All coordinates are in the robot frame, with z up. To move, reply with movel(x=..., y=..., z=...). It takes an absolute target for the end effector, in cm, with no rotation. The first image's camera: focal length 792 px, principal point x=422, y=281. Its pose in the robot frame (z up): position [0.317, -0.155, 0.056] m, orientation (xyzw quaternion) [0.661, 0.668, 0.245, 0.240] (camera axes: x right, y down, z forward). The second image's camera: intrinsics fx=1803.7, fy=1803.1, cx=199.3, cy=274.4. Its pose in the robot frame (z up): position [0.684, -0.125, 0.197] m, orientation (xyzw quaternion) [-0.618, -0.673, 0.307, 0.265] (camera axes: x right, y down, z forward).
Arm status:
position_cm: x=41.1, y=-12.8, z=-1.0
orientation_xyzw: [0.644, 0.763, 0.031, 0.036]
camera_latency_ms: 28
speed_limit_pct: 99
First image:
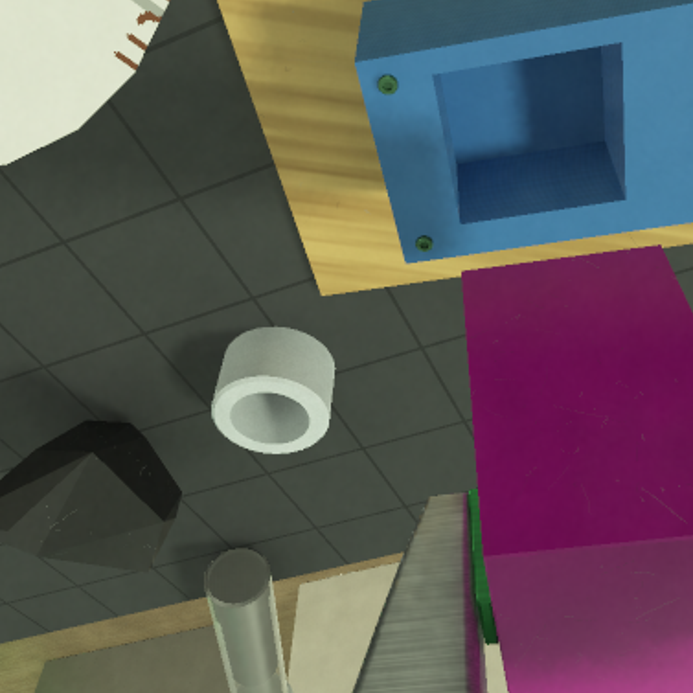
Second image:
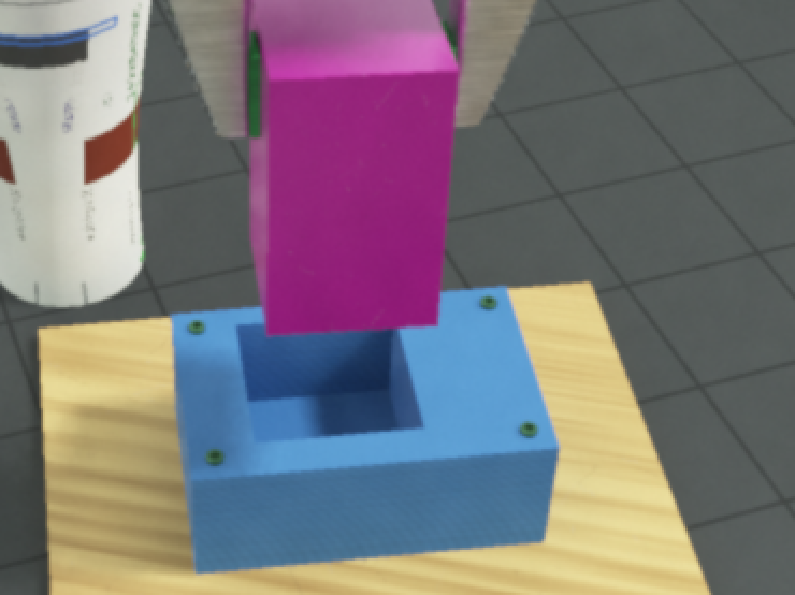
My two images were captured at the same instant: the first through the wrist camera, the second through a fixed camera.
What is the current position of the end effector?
x=41.1, y=-12.8, z=-1.0

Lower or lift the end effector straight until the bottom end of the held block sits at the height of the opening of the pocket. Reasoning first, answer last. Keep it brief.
Now at x=41.1, y=-12.8, z=-1.0
Move by x=0.0, y=0.0, z=-4.2
x: 41.1 + 0.0 = 41.1
y: -12.8 + 0.0 = -12.8
z: -1.0 - 4.2 = -5.2
Answer: movel(x=41.1, y=-12.8, z=-5.2)

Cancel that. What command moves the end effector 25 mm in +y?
movel(x=41.1, y=-10.3, z=-1.0)

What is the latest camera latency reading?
28 ms
